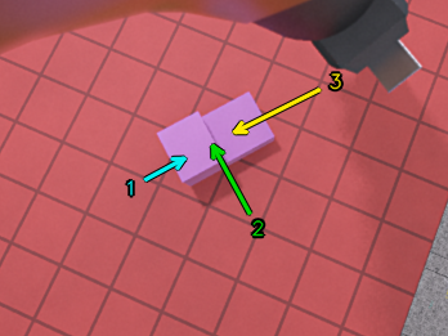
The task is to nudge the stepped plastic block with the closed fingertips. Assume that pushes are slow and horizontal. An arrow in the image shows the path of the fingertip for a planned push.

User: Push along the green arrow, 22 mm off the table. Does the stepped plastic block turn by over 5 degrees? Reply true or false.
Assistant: false
